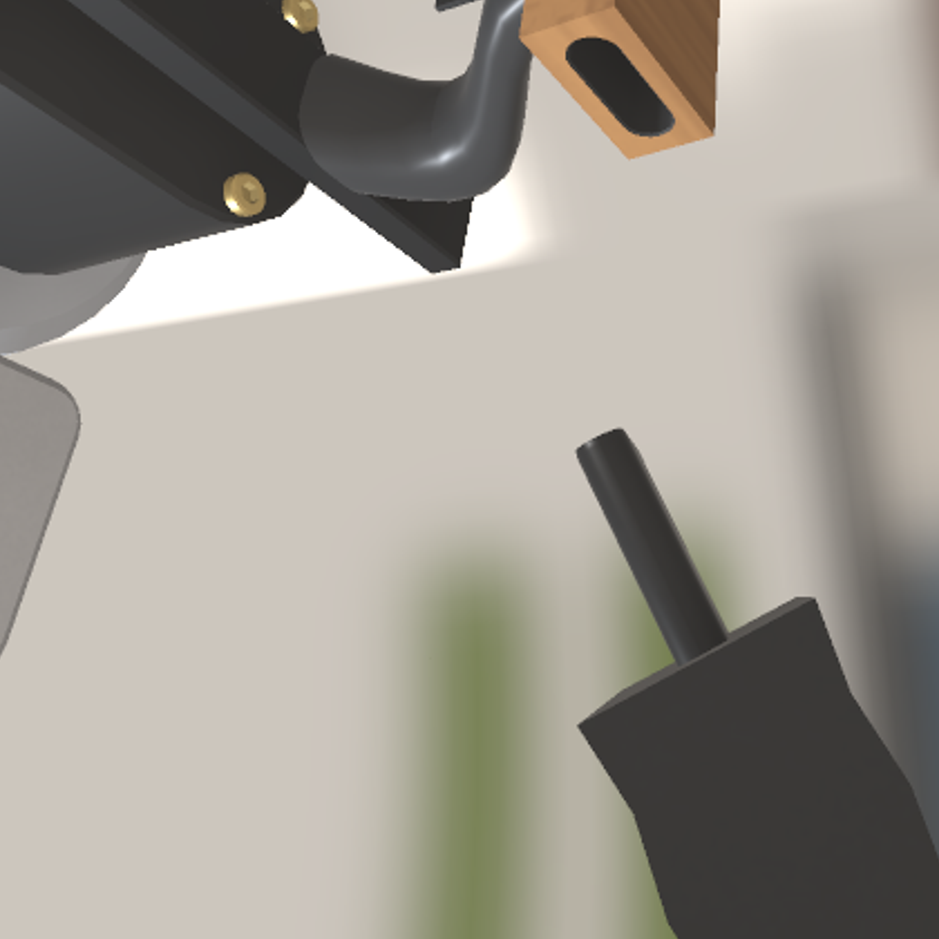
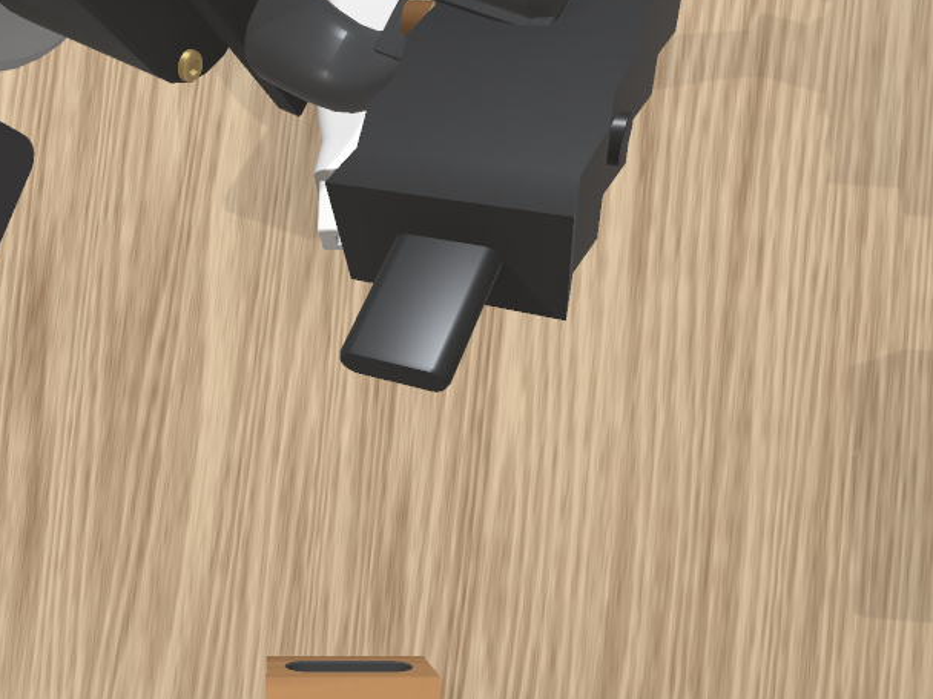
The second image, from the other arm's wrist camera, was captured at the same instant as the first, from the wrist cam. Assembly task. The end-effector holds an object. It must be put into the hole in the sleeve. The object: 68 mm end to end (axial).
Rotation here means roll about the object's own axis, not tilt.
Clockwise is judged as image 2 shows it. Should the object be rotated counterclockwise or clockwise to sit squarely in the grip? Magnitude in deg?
clockwise, 4.2°

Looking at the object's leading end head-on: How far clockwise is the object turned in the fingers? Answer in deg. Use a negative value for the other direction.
-4.2

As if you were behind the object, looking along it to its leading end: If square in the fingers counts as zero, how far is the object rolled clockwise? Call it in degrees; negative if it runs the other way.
4.2
